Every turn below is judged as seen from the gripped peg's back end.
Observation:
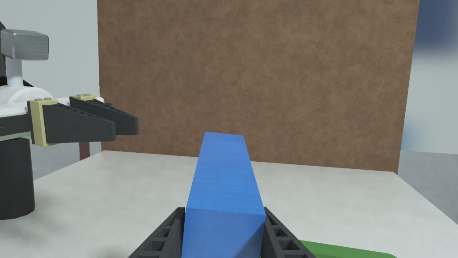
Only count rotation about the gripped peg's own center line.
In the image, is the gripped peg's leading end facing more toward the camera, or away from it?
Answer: Away
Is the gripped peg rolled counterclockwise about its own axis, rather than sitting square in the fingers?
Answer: No
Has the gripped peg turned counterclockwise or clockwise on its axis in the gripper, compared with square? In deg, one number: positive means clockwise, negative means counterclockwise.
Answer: 6
